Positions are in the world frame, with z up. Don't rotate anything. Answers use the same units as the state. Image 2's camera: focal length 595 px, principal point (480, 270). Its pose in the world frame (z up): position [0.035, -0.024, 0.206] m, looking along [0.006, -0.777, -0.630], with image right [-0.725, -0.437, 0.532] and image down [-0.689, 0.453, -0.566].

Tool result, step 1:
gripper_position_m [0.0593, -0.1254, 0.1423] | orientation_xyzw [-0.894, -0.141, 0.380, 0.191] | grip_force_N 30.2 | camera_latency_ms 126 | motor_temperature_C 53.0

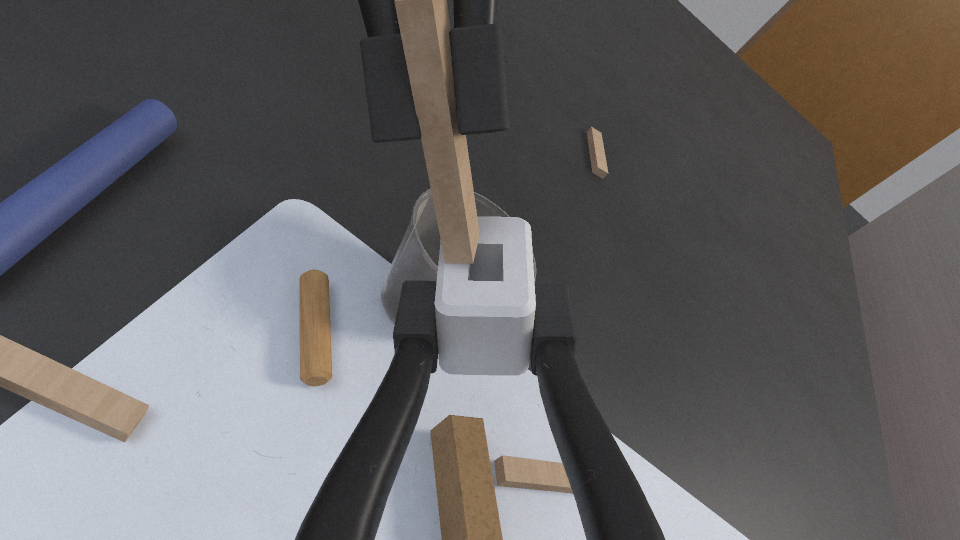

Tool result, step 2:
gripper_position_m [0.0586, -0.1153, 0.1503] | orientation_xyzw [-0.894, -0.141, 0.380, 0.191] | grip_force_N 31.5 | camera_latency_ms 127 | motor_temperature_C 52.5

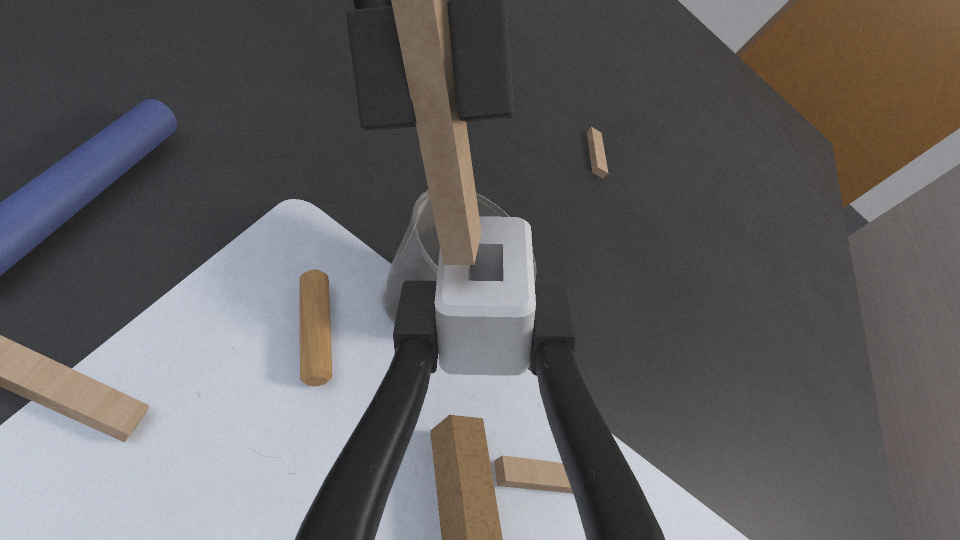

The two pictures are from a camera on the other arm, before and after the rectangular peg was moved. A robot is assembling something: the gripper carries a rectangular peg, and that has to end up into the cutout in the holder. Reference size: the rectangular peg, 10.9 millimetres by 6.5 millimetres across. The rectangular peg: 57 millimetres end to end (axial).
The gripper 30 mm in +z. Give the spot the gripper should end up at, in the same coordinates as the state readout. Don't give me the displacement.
[0.0586, -0.1153, 0.1803]

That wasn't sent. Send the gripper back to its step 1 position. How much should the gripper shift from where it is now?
[0.0007, -0.0101, -0.0080]

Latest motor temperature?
52.5 C
